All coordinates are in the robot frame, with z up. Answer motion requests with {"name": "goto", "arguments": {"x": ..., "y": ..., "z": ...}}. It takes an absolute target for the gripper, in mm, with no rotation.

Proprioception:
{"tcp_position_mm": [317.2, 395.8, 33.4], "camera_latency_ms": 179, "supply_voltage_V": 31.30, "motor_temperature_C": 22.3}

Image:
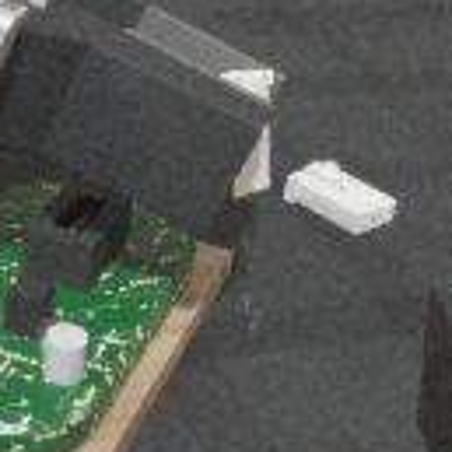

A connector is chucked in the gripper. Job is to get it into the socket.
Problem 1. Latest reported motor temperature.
22.3 C
